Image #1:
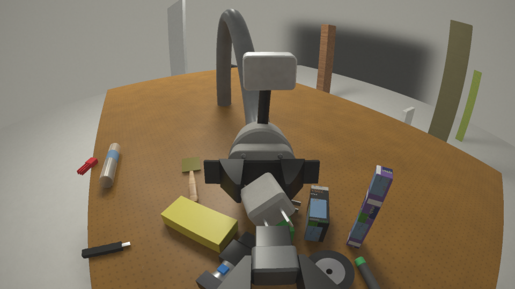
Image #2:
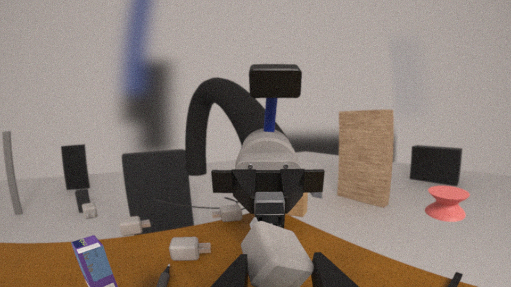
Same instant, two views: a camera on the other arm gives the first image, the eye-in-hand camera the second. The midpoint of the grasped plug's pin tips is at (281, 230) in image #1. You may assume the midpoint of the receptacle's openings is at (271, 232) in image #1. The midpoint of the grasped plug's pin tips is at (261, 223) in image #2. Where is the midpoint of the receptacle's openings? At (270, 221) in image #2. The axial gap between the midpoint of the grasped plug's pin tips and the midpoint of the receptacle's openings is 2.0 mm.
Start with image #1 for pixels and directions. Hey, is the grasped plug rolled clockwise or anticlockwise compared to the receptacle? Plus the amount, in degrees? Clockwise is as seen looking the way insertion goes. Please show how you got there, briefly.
Across its tip, its midline runs from (271, 236) to (291, 223)
Matched to the receptacle, that would run from (270, 232) to (292, 228)
So it's rolled about 31° clockwise
Answer: clockwise, 31°
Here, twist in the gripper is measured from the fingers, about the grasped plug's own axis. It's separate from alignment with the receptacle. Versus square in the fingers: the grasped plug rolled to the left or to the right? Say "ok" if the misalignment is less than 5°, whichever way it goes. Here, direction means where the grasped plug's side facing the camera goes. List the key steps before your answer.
Across its tip, its midline runs from (271, 236) to (291, 223)
Square in the fingers, that would run from (270, 232) to (292, 228)
So it's rolled about 32° to the left
Answer: left
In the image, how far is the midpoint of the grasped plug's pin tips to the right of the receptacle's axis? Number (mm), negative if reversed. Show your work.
Tip at (281, 230), receptacle at (271, 232)
Gap along the axis ≈ 2.0 mm
Pushed straight in, it lands at (282, 232)
Its miss has a component of 10.1 px to the right
Scale that way ≈ 1.71 px/mm
Offset = 10.1 / 1.71 = 5.9 mm
Answer: 5.9
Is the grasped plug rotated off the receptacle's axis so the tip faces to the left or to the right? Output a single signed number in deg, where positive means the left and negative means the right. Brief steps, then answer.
Tip at (281, 230)
50 mm back along its center line: (260, 189)
If it were straight, that would be at (275, 186)
The difference has a component of 16.0 px to the left
At about 1.28 px/mm, that's 16.0 / 1.28 = 12.5 mm
Its back end leans asin(12.5 / 50) = 14° that way, so its tip points to the right
Answer: -14
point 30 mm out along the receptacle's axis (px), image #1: (269, 202)
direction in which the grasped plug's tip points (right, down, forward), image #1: [0.25, 0.32, -0.92]
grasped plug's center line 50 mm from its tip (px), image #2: (285, 279)
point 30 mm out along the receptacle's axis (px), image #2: (271, 250)
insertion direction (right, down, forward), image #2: [0.03, -0.22, 0.98]
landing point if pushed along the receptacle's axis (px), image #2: (261, 222)
